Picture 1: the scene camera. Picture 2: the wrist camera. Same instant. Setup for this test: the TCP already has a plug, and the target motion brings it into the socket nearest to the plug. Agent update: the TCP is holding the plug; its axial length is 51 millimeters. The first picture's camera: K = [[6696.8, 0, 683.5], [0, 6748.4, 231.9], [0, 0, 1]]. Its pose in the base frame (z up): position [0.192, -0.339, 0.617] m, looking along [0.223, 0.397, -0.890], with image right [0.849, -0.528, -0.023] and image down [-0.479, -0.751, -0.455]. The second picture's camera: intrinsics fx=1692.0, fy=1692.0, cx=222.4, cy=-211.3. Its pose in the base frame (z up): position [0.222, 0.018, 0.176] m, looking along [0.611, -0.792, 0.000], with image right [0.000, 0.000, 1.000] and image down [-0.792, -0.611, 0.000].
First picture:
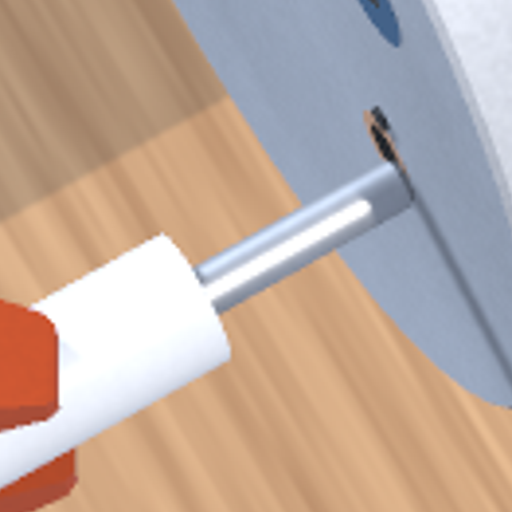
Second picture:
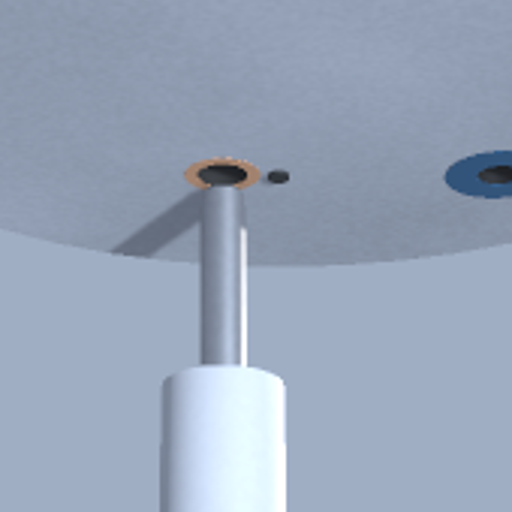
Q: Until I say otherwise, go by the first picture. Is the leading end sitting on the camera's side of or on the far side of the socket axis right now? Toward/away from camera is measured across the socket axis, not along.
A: camera's side
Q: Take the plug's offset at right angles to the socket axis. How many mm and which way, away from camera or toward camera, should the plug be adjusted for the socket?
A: 1.3 mm away from the camera.
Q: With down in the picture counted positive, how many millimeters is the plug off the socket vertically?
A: 2.5 mm
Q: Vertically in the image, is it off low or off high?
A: Low
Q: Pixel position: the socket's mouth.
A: (387, 150)
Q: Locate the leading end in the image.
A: (404, 179)
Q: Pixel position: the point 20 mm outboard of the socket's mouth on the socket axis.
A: (154, 280)
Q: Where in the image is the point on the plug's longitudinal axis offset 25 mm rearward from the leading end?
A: (112, 343)
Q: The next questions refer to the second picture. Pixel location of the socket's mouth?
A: (222, 174)
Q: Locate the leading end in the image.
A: (222, 189)
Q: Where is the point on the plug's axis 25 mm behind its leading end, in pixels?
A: (222, 470)
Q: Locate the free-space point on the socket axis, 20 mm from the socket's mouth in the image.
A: (222, 397)
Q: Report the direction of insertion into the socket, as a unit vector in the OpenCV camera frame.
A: [0.00, -0.79, 0.61]
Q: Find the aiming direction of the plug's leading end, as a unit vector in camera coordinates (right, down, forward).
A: [0.00, -0.79, 0.61]
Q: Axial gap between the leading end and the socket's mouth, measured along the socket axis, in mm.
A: 0.2 mm
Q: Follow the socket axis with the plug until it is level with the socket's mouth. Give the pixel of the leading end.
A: (222, 187)
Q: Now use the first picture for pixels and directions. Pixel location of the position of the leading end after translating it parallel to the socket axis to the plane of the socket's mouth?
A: (406, 178)
